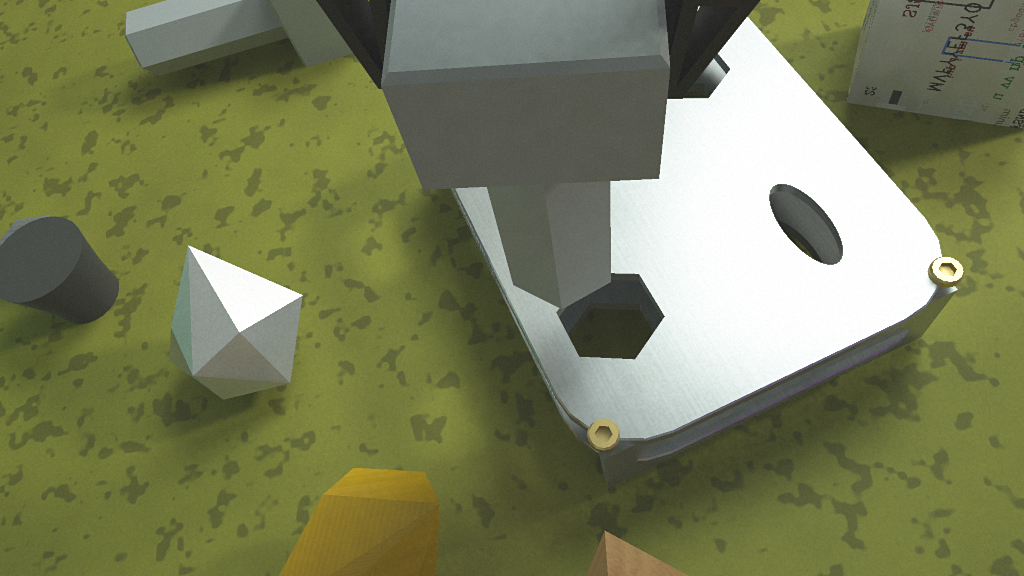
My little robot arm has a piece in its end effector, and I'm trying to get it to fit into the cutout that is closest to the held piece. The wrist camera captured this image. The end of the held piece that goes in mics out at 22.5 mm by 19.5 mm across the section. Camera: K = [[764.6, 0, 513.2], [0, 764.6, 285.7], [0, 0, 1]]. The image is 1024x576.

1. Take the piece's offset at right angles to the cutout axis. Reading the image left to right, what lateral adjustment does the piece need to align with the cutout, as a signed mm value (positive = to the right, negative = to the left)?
+8.3 mm
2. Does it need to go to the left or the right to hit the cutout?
right
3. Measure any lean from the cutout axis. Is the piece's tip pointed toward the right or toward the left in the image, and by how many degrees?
Toward the left, 2.2°
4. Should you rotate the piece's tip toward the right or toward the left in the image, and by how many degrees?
Toward the right, 2.2°
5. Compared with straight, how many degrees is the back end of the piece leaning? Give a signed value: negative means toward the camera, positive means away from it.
-2.3°
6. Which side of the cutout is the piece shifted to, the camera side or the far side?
The far side, 2.1 mm.
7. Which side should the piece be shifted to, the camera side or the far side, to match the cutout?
The camera side, 2.1 mm.
